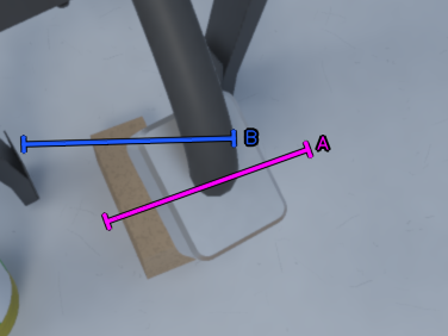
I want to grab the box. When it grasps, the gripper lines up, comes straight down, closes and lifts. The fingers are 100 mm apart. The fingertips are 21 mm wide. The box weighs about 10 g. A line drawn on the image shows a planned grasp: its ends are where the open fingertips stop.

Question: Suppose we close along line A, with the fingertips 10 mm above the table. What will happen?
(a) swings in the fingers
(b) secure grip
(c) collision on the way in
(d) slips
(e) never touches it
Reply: b
